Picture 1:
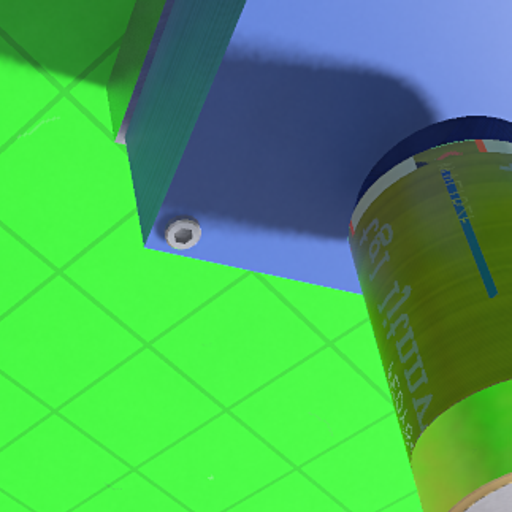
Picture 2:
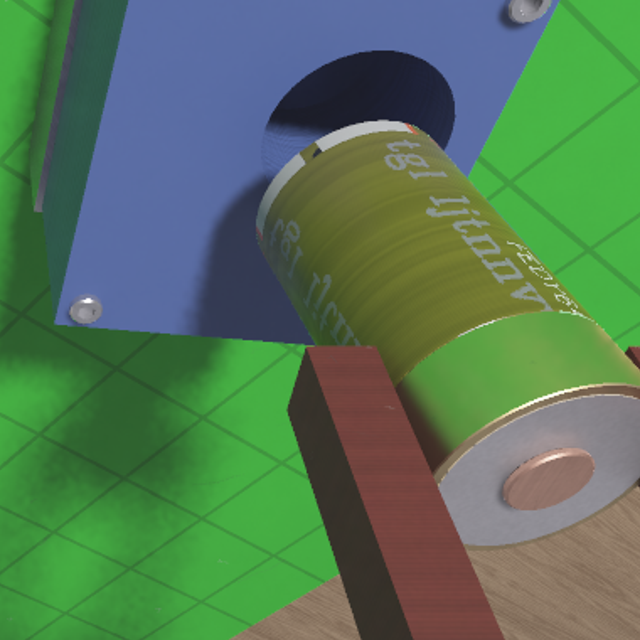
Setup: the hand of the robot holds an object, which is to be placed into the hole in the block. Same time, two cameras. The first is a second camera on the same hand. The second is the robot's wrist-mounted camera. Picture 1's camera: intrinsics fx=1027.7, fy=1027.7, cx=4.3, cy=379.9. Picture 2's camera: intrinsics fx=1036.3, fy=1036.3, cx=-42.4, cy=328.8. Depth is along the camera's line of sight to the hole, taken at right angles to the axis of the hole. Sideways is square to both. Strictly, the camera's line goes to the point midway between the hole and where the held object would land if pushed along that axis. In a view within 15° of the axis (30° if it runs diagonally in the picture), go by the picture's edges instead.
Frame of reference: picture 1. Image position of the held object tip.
(448, 218)

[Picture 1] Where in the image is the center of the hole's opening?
(448, 200)

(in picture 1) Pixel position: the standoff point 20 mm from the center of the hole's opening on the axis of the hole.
(487, 265)

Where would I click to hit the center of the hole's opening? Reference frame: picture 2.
(356, 137)

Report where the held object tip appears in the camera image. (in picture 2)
(348, 203)

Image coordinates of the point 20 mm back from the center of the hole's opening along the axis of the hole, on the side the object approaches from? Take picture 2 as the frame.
(391, 202)

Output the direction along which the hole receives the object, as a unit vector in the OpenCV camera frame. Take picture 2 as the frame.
[0.00, -0.67, 0.74]

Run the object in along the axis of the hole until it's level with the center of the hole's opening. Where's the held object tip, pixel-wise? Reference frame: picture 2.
(329, 163)

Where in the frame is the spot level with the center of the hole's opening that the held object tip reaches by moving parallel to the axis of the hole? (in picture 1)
(426, 179)

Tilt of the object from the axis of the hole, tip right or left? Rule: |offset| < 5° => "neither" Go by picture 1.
right

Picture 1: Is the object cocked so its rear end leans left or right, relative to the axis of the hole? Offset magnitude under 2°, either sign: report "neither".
left

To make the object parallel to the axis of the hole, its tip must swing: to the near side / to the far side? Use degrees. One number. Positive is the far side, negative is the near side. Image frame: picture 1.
5

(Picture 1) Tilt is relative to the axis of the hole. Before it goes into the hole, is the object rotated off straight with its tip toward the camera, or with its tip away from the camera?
It's rotated with its tip toward the camera.

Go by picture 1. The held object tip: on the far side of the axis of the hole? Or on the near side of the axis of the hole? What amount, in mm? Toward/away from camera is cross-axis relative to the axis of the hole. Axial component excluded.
6.5 mm to the near side

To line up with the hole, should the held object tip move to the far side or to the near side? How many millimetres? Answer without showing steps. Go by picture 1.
6.5 mm to the far side

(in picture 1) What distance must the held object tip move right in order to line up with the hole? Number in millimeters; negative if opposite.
1.4

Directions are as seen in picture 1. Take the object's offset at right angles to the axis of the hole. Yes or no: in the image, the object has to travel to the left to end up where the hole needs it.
No
